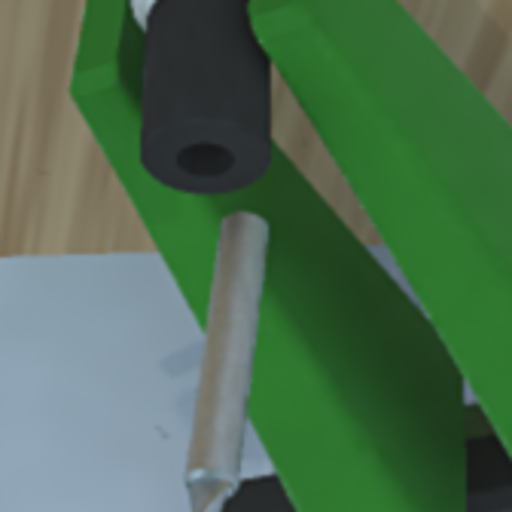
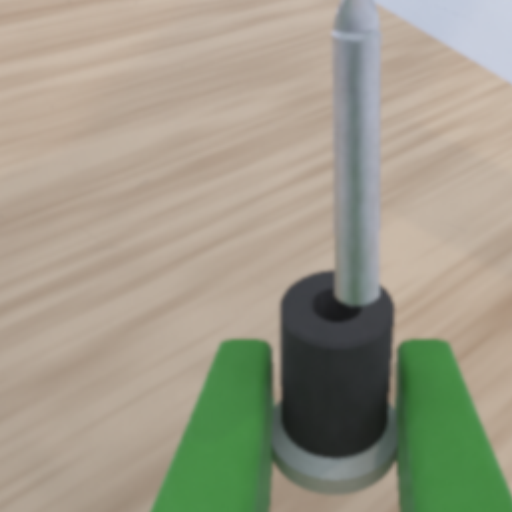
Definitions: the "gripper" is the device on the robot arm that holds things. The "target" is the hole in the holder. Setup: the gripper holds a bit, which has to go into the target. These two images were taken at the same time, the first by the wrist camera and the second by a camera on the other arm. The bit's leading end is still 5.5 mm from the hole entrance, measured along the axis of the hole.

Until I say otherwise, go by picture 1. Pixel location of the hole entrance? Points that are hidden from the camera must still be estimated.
(205, 160)
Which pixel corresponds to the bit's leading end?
(245, 224)
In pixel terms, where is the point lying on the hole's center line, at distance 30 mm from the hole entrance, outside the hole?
(199, 435)
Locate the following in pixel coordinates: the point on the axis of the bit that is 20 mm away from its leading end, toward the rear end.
(223, 391)
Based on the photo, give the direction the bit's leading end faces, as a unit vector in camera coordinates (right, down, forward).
[0.13, -0.75, 0.65]
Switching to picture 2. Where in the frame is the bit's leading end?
(357, 296)
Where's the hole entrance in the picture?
(337, 304)
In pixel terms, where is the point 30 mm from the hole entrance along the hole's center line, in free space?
(342, 74)
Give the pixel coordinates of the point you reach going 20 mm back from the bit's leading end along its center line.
(356, 124)
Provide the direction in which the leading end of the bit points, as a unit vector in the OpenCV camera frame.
[0.01, 0.93, 0.36]
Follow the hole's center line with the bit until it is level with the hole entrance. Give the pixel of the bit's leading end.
(355, 334)
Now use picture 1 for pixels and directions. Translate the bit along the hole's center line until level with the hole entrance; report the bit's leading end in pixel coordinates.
(245, 179)
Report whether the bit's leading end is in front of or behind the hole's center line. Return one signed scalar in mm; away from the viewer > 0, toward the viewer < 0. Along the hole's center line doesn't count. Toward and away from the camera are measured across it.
3.3
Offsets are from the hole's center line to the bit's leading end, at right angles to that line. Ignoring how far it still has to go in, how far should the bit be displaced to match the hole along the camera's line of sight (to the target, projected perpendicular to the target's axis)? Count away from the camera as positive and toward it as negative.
-3.3 mm
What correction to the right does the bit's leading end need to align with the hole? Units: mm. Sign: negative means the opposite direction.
-4.1
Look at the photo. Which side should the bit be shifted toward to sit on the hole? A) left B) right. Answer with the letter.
A
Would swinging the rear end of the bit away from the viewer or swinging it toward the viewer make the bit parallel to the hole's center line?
Away
